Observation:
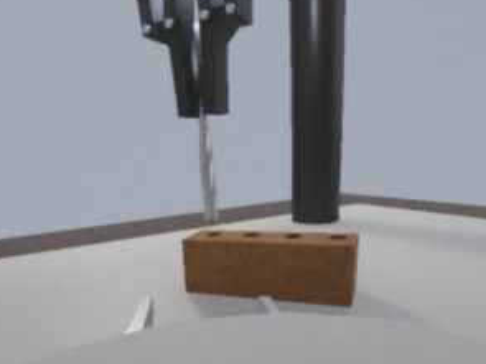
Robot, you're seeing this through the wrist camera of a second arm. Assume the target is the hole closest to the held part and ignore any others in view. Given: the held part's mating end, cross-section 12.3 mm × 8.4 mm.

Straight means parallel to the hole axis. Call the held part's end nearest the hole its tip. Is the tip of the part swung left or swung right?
It's swung right.
